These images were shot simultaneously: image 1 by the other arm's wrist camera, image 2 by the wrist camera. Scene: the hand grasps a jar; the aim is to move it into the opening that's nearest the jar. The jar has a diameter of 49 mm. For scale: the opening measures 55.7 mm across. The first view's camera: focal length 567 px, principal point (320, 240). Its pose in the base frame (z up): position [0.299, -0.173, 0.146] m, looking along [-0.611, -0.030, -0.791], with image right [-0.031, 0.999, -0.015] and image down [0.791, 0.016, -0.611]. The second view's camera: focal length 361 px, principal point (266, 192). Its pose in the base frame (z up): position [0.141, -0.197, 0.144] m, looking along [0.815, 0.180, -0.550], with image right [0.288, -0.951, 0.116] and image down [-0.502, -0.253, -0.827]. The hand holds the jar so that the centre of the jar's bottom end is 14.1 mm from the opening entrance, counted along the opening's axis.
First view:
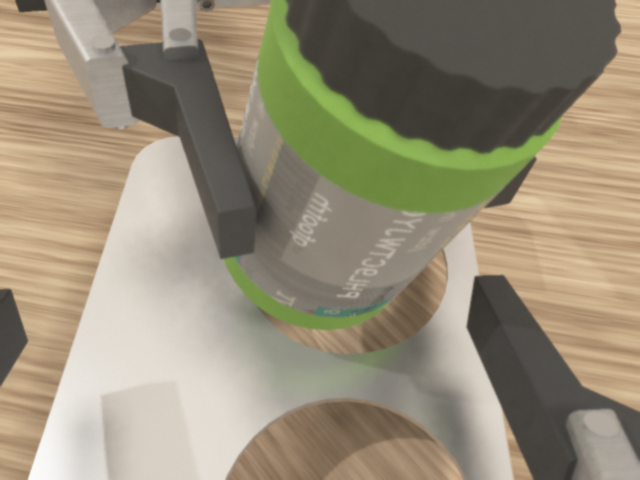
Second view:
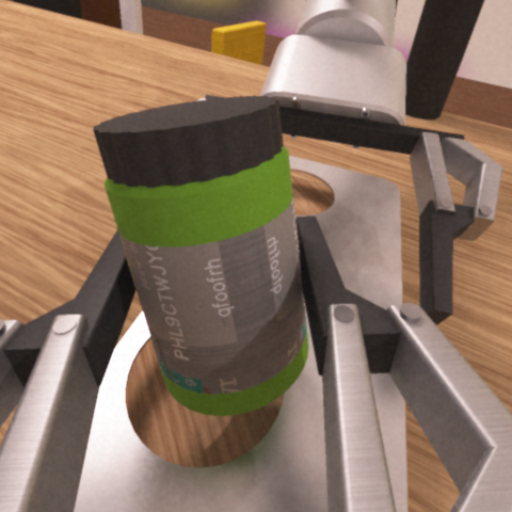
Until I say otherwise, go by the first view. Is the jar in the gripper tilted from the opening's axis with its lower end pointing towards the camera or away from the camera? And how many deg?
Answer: Away, 8 deg
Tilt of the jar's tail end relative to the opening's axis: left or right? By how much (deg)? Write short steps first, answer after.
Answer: Lower end at (314, 241)
50 mm back along its center line: (385, 112)
If it were straight, that would be at (307, 77)
The difference has a component of 77.1 px right
At about 5.44 px/mm, that's 77.1 / 5.44 = 14.2 mm
Its tail end leans asin(14.2 / 50) = 16° that way, so its lower end points left
So: Right, 16 deg
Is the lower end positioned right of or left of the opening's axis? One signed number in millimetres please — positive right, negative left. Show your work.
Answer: Lower end at (314, 241), opening at (347, 262)
Gap along the axis ≈ 14.1 mm
Pushed straight in, it lands at (315, 272)
Its miss has a component of 31.9 px left
Scale that way ≈ 3.61 px/mm
Offset = 31.9 / 3.61 = 8.8 mm
So: -8.8
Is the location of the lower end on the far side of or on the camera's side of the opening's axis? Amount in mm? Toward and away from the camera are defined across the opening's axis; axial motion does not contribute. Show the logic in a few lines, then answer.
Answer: The first view: lower end at (314, 241), opening at (347, 262)
The second view: lower end at (237, 352), opening at (207, 375)
Let g be the gap along the axis, d the offset away from the first view's camera, and s the offset to the right in the first view
s ≈ -8.8 mm
In the first view it looks 5.1 mm out along the axis: 0.58 g + 0.81 d + 0.04 s = 5.1
In the second view it looks 6.8 mm out along the axis: 0.49 g - 0.81 d + 0.31 s = 6.8
Solving: g = 14.0 mm, d = -3.3 mm
So: Camera's side, 3.3 mm
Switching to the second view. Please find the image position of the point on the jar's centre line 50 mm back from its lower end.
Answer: (210, 220)
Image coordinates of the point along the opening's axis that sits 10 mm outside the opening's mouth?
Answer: (208, 359)
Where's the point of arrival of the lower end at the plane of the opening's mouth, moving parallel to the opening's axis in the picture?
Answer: (234, 374)
